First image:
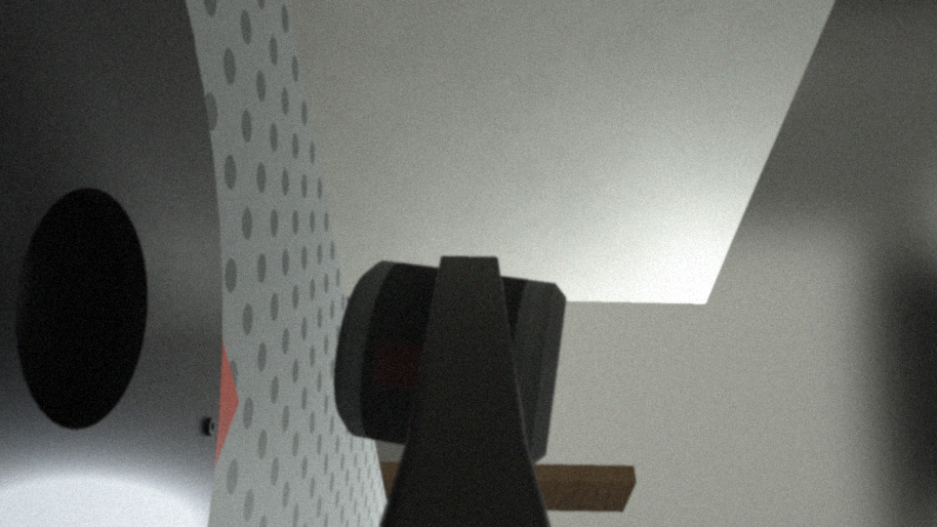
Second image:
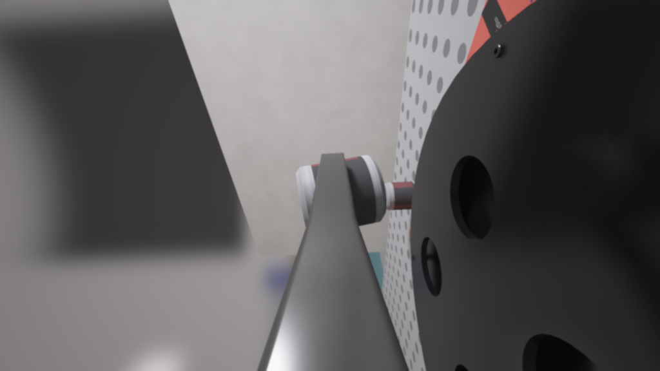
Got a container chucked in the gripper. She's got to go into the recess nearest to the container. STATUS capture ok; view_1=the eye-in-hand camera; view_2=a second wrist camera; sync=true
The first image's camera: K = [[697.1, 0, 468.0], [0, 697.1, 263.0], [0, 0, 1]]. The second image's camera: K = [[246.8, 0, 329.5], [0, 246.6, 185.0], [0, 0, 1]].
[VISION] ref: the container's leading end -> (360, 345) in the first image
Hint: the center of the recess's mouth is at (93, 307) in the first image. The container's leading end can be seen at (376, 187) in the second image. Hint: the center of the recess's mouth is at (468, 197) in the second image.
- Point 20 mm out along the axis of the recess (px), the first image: (223, 309)
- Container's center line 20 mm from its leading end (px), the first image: (483, 364)
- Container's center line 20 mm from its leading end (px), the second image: (329, 196)
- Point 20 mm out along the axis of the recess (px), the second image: (421, 199)
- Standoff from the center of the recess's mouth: 40.1 mm
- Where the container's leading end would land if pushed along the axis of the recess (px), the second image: (474, 183)
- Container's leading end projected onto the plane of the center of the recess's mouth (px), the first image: (111, 341)

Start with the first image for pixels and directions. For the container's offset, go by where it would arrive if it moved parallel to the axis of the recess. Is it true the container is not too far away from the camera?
No

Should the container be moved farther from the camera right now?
No

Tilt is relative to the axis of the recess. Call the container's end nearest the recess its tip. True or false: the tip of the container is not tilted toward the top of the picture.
False

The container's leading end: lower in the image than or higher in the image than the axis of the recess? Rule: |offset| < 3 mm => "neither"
Lower

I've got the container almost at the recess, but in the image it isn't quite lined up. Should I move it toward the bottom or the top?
top

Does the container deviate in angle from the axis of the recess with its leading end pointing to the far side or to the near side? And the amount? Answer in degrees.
Far side, 8°

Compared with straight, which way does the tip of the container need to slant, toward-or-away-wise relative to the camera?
Toward the camera
